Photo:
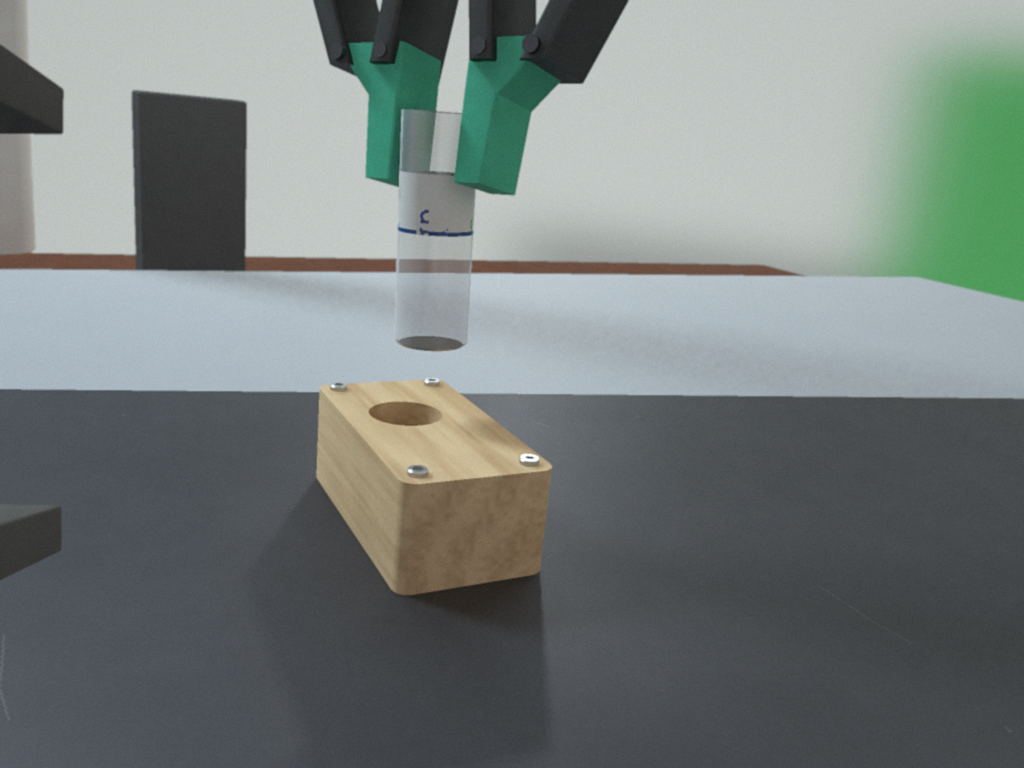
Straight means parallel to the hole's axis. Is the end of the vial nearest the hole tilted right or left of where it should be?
right
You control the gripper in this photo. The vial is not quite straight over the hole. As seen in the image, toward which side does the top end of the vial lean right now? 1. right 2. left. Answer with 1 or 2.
2
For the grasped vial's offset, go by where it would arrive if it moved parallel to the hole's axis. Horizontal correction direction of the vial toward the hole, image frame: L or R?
L
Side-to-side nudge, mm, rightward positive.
-5.8 mm
